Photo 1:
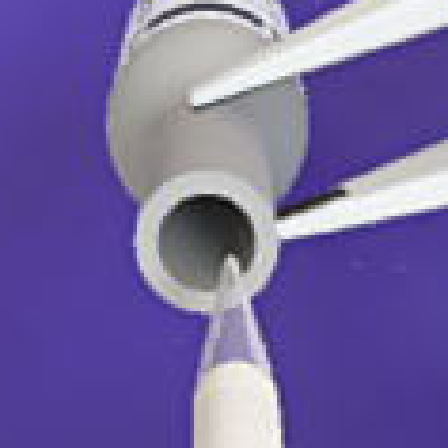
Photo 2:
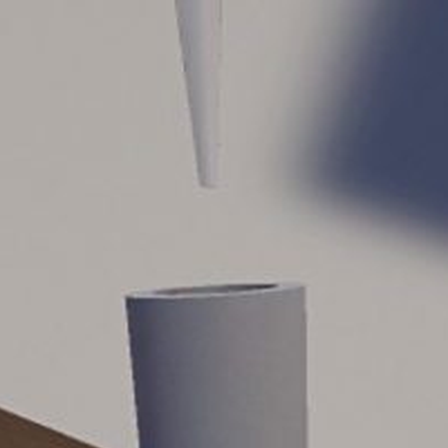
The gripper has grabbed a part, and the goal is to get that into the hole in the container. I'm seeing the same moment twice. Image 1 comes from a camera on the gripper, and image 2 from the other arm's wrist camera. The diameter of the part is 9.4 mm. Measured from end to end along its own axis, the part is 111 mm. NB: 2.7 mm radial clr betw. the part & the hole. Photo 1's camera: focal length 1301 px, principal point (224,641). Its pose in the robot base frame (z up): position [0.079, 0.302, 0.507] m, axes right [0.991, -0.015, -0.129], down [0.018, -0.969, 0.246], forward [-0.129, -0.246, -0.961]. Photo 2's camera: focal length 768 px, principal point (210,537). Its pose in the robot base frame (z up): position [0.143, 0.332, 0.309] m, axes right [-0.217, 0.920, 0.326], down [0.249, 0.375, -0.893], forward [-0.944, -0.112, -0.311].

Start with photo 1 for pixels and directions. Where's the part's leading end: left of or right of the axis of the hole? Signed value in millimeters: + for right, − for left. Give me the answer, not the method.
3.4
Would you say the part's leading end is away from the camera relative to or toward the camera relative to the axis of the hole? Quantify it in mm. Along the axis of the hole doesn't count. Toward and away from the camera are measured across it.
Toward, 0.8 mm
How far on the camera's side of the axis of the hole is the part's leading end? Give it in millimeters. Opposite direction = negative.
0.8
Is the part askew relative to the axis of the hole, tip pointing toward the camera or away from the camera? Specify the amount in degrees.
0 deg
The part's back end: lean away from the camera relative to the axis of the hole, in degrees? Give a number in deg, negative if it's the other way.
0
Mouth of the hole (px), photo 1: (206,243)
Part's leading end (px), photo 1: (230,263)
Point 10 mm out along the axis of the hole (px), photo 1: (206,266)
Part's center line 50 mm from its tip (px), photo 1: (236,418)
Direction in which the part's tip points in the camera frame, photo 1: [-0.01, -0.58, 0.82]
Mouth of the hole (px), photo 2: (215,289)
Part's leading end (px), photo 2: (208,186)
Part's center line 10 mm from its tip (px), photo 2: (202,81)
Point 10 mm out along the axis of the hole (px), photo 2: (210,196)
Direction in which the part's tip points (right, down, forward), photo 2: [0.06, 0.93, 0.36]
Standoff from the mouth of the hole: 10.9 mm
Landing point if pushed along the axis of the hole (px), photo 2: (213,291)
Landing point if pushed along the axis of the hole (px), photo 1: (229,238)
